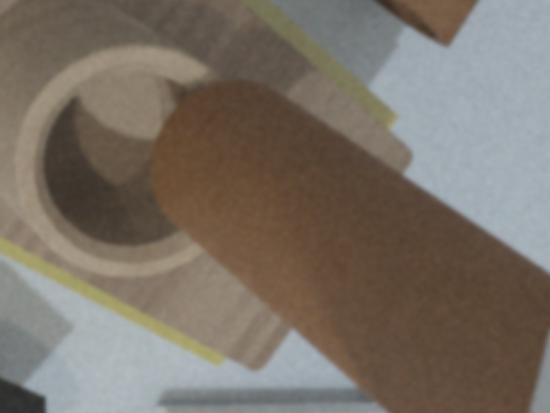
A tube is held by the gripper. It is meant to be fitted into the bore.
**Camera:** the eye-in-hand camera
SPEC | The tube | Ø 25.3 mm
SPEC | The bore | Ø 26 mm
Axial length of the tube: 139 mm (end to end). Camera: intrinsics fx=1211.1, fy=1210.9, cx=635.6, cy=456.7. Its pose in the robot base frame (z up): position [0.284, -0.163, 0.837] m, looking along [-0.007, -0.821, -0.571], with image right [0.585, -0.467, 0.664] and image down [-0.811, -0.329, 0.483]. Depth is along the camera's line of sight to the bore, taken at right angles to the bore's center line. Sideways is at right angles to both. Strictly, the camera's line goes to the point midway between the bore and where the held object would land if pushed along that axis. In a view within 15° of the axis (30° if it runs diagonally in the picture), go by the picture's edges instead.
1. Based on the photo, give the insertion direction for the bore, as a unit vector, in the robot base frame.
[0.00, 0.00, -1.00]
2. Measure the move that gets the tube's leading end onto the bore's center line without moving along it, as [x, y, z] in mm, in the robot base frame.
[-8.0, 10.2, 0.0]
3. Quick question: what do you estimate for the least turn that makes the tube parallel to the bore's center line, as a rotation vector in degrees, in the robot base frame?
[0, 1, 0]
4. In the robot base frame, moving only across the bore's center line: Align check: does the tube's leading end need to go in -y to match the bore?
No
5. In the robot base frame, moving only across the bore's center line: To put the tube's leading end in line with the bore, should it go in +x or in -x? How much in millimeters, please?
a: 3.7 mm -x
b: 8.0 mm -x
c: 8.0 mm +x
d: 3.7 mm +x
b
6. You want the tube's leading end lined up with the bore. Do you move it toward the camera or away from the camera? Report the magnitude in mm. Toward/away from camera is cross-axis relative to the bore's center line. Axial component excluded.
Toward, 9.9 mm
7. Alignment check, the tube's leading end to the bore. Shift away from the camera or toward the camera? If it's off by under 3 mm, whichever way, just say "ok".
Toward
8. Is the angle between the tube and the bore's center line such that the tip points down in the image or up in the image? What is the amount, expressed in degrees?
Up, 1 deg
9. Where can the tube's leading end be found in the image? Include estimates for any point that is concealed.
(234, 163)
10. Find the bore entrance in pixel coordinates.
(142, 166)
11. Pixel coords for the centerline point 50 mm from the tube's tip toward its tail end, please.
(417, 305)
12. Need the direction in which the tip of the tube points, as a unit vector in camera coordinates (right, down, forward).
[-0.65, -0.50, 0.57]
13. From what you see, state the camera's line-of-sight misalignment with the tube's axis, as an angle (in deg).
33 deg
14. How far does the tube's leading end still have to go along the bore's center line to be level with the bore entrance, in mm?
2.0 mm
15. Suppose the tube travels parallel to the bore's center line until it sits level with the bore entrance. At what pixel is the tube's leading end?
(228, 159)
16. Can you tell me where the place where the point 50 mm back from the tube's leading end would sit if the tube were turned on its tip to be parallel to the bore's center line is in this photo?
(422, 300)
